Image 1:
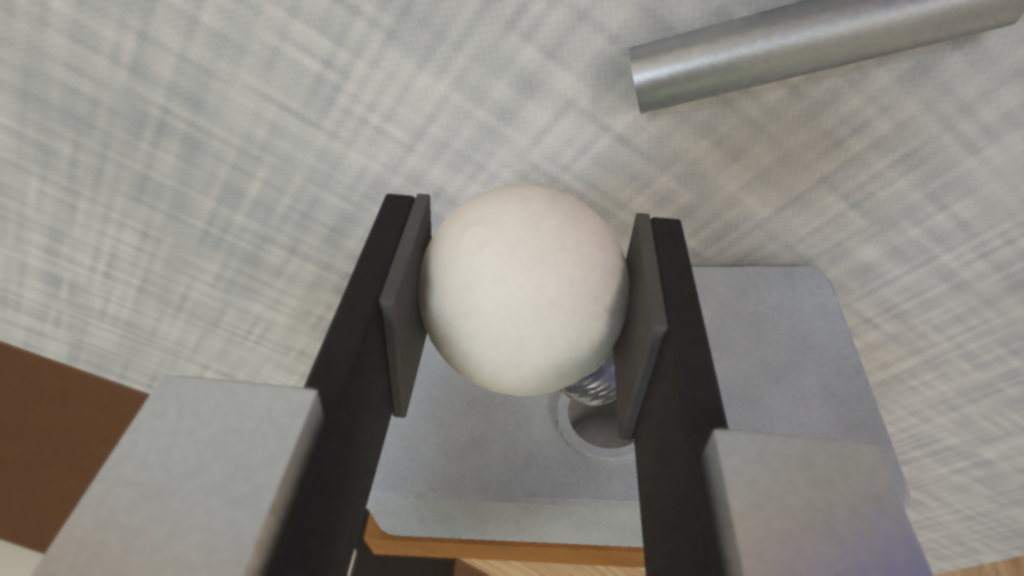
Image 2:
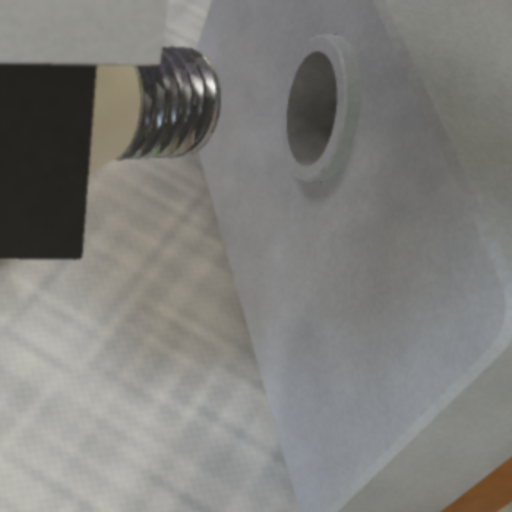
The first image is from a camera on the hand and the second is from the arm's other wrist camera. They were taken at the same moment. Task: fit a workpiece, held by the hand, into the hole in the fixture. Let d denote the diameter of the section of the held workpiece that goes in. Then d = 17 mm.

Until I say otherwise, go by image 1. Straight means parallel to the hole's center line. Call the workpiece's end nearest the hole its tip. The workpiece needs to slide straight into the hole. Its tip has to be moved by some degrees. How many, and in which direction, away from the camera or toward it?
18 degrees, toward the camera.

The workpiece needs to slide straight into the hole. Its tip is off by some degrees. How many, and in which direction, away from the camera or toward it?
18 degrees, away from the camera.

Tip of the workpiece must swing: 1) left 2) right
1

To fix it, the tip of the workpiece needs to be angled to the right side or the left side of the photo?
It needs to be angled to the left side.

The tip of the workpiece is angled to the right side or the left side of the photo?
It is angled to the right side.

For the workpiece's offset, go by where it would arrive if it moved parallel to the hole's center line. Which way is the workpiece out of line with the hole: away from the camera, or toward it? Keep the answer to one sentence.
It is out of line toward the camera.

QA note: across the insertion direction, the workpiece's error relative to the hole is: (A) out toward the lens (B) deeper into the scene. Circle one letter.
A

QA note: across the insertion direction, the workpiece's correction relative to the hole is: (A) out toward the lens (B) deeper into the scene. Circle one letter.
B

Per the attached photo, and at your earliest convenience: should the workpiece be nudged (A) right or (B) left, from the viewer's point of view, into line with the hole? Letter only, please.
A

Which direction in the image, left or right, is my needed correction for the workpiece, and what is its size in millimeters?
Right, 2.9 mm
